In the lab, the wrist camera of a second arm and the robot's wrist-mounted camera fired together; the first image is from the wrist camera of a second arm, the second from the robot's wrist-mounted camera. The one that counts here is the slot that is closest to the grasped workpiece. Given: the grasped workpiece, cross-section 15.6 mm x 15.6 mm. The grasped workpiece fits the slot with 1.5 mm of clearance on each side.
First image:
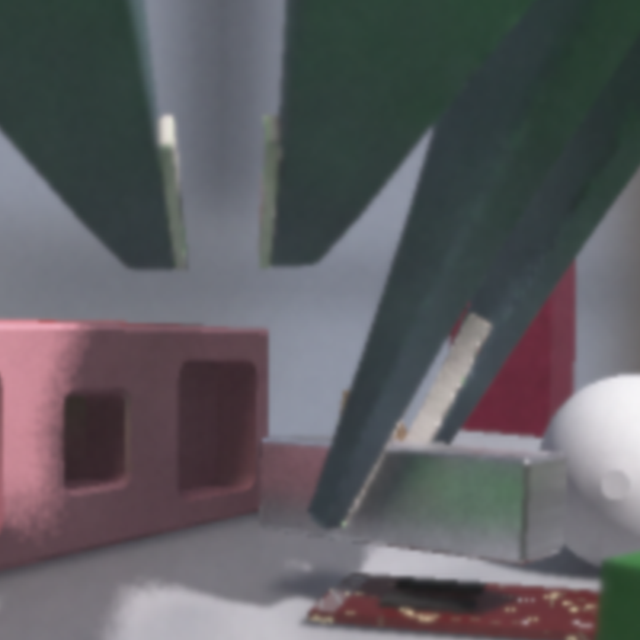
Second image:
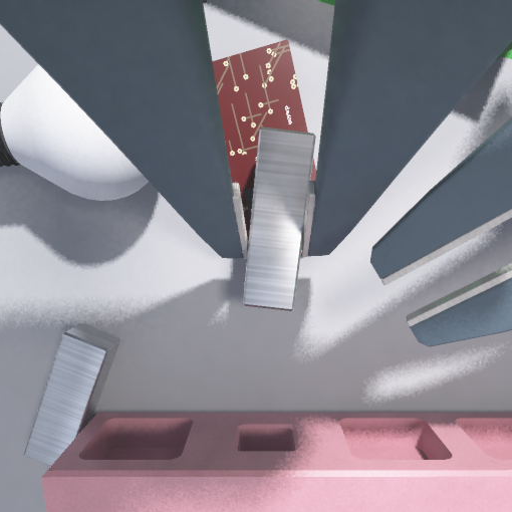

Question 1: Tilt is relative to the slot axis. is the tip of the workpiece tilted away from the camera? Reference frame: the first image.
yes

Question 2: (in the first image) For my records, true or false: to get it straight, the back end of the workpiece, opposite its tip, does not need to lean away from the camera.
False
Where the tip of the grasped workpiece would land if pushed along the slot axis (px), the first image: [97, 462]
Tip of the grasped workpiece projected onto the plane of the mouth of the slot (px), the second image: [267, 431]
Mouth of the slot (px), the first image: [98, 440]
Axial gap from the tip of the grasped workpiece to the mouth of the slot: 43.9 mm
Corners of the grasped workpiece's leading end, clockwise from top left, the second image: [247, 298], [289, 303], [291, 311], [244, 305]
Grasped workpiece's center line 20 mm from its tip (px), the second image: [275, 239]
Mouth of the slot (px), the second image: [266, 436]
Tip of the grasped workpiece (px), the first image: [285, 480]
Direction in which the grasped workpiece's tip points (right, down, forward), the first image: [-0.75, -0.09, 0.65]
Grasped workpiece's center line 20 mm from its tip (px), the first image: [382, 490]
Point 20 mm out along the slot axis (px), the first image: [178, 446]

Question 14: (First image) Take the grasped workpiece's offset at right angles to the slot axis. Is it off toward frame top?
No

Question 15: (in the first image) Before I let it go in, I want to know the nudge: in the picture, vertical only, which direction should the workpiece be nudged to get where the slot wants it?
Up
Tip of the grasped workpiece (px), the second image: [268, 304]
